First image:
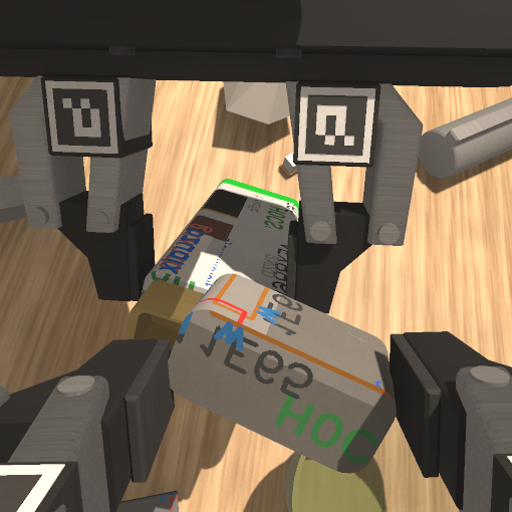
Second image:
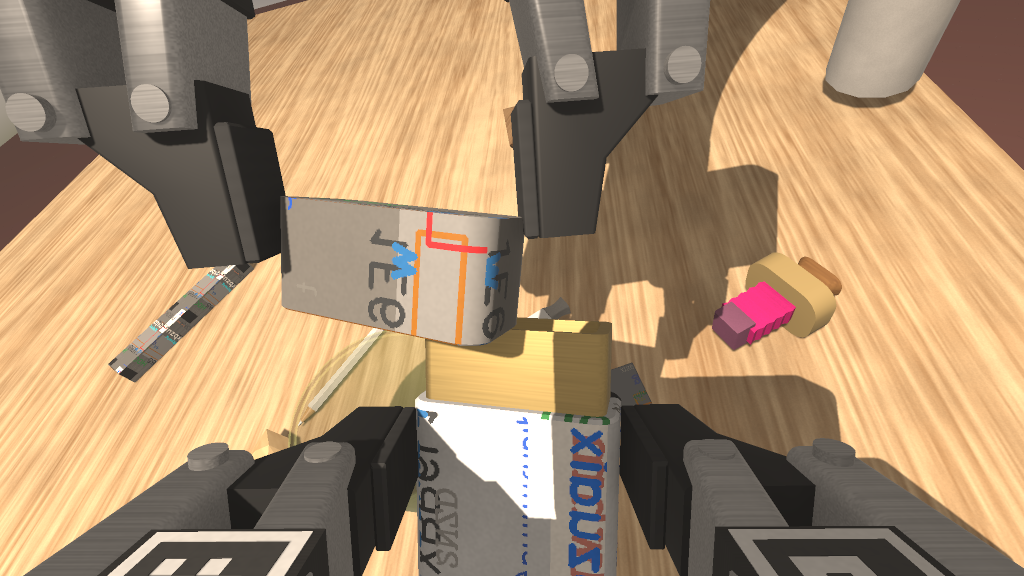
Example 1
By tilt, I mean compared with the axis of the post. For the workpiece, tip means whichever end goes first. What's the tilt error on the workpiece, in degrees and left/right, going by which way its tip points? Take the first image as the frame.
6° right

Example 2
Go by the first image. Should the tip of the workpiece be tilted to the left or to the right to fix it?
The tip should be tilted to the left.

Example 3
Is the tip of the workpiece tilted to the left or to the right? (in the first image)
The tip is tilted to the right.

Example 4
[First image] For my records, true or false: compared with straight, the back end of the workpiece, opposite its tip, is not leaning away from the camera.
True

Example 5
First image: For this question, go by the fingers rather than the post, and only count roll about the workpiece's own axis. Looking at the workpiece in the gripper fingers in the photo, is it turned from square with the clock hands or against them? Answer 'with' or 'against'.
with

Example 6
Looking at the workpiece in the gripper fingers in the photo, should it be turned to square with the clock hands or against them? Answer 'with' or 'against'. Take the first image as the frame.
against

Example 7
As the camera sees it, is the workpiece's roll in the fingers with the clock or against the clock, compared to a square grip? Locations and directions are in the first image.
with the clock

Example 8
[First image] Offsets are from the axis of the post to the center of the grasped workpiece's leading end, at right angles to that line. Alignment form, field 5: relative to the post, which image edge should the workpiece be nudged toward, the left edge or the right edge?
Left edge

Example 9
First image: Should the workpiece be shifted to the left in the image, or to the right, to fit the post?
It should be shifted to the left.

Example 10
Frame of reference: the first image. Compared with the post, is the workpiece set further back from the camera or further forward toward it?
Further forward

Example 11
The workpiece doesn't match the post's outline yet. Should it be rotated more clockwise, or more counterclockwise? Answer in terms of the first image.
It should be rotated more counterclockwise.
